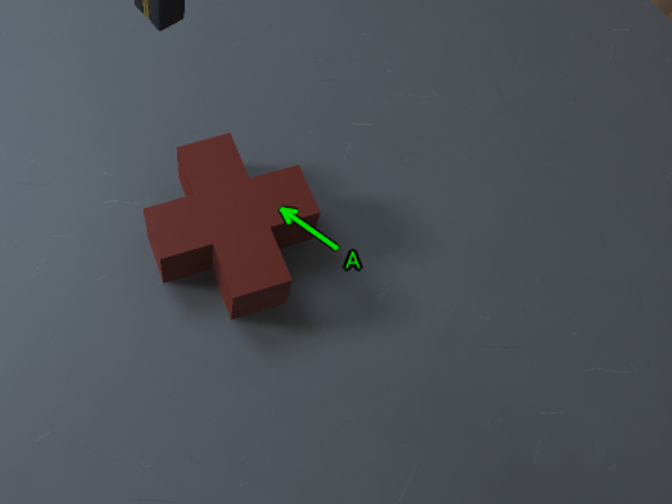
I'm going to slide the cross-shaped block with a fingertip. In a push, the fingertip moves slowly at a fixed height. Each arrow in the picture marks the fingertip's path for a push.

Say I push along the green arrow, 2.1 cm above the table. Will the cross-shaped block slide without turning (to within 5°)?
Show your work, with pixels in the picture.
The push goes from (336, 247) to (282, 209).
In the picture, it goes mostly left.
The center of mass is at (230, 224). Projected to the push's height, it's at (231, 216).
The push's line passes above the center of mass.
Pushing left, above the center of mass, turns it counterclockwise.
Answer: No
